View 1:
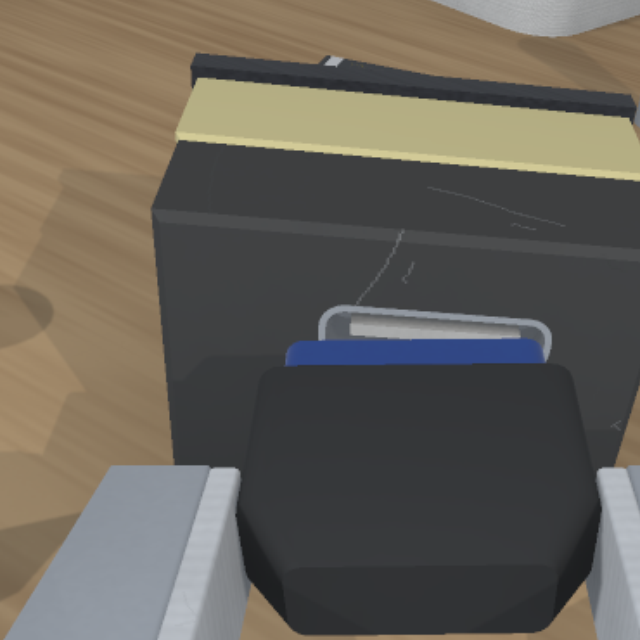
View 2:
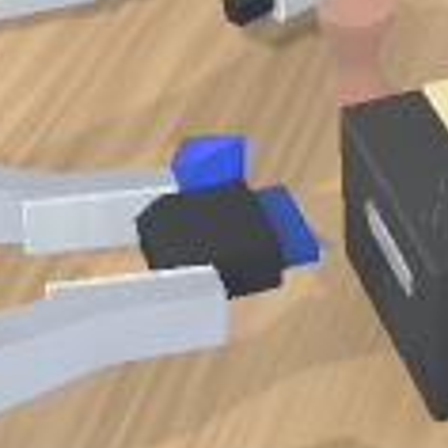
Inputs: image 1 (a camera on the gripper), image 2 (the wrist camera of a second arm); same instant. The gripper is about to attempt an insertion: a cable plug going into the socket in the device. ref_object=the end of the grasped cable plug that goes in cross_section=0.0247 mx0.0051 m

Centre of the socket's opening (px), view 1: (435, 339)
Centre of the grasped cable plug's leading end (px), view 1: (415, 359)
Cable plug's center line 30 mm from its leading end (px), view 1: (420, 594)
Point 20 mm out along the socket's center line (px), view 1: (441, 451)
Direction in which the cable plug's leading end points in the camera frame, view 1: [-0.02, -0.67, 0.74]
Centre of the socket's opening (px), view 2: (389, 247)
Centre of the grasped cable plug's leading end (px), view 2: (301, 221)
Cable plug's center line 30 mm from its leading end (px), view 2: (151, 256)
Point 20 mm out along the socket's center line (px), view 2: (292, 270)
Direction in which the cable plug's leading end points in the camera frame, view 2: [0.96, -0.24, 0.16]
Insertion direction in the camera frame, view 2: [0.96, -0.24, 0.16]
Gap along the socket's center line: 17 mm
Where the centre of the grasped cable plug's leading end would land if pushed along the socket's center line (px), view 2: (382, 202)
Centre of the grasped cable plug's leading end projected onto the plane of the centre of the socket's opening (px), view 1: (413, 271)
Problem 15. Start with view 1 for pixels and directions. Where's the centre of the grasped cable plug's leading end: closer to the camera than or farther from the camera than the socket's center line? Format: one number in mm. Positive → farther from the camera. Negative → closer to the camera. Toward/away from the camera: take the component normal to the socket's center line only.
-9
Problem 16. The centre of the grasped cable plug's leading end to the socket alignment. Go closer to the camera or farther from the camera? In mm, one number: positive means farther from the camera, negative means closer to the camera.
+9
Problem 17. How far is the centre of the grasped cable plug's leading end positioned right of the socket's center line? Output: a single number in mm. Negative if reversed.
-2
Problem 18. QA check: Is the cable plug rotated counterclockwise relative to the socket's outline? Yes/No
Yes
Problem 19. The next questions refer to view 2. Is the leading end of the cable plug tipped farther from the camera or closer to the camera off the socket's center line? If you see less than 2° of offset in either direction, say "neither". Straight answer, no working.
neither
